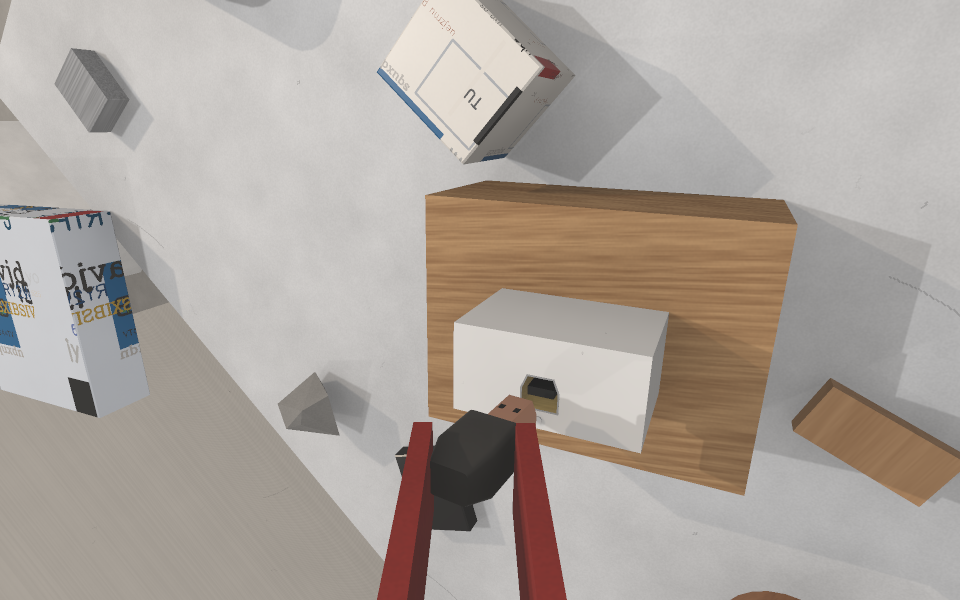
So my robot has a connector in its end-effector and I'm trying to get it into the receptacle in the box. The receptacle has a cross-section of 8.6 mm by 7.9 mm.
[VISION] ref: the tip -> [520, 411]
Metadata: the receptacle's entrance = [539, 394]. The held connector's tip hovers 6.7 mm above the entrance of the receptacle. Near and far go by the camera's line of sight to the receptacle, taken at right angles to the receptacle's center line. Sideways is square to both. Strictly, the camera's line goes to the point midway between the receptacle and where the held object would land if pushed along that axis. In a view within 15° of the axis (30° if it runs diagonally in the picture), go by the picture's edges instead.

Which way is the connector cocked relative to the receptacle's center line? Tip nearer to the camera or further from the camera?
nearer
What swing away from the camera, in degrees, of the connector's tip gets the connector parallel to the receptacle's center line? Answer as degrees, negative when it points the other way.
3
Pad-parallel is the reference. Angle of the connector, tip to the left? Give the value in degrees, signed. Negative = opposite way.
-30
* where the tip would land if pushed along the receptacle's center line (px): [530, 398]
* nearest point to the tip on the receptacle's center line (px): [529, 407]
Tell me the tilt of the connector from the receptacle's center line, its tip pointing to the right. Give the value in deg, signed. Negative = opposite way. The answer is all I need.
5
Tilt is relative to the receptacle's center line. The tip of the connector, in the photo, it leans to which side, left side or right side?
right
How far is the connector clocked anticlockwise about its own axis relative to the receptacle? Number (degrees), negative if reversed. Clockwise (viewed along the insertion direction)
0
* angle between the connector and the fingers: 30°
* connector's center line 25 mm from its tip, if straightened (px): [473, 474]
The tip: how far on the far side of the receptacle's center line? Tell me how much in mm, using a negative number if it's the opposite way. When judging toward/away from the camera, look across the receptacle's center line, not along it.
2.5
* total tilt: 6°
